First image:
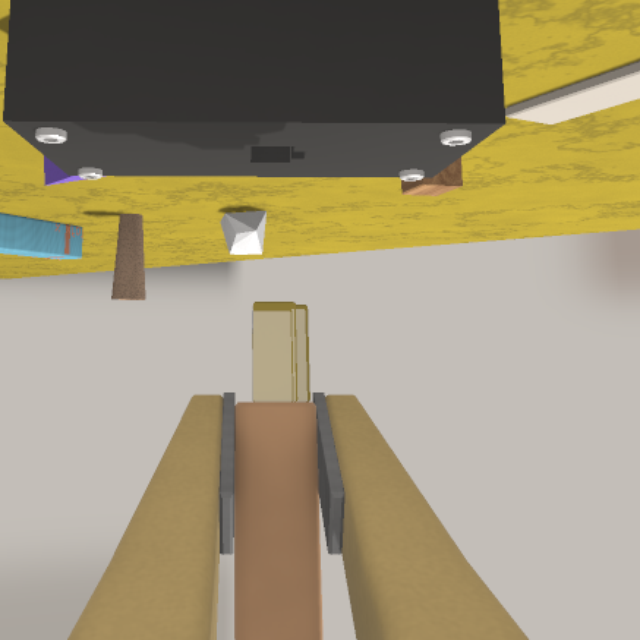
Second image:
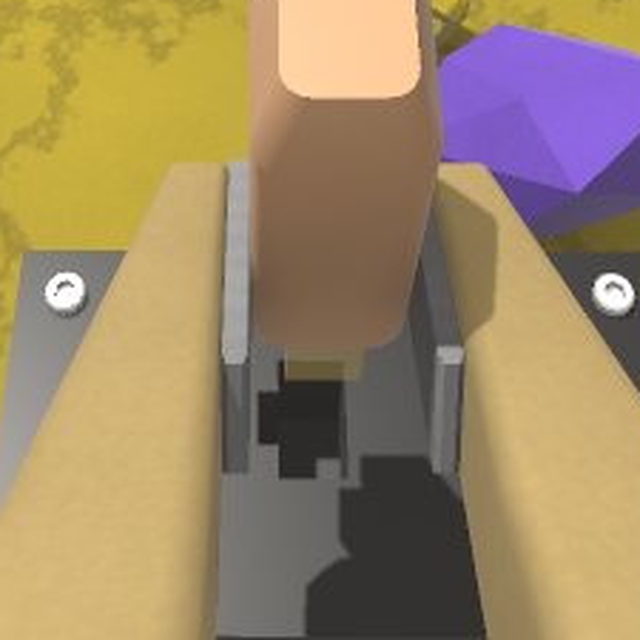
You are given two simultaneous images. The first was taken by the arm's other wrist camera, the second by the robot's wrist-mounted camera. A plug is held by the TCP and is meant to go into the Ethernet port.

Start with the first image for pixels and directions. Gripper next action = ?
Swing the plug's back end 6.8° away from the camera, pivoting on its tip. Shift the plug 1.4 mm away from the camera. Then guide it straight in.
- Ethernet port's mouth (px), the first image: [271, 154]
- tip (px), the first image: [272, 306]
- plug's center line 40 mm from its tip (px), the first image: [276, 578]
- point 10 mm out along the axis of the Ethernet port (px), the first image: [271, 212]
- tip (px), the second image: [320, 314]
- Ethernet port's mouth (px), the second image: [312, 417]
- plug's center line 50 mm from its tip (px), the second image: [345, 33]
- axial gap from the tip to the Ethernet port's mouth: 25.8 mm
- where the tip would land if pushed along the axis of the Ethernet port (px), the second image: [312, 431]
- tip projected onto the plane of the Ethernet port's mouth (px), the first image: [272, 152]
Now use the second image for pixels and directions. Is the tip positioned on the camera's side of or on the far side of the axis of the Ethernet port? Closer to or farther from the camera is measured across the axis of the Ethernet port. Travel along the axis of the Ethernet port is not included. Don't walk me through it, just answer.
camera's side
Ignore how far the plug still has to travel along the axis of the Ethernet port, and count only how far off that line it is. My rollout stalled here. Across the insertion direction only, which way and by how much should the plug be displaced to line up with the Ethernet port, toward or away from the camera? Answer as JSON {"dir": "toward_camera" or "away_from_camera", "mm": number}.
{"dir": "away_from_camera", "mm": 1.4}
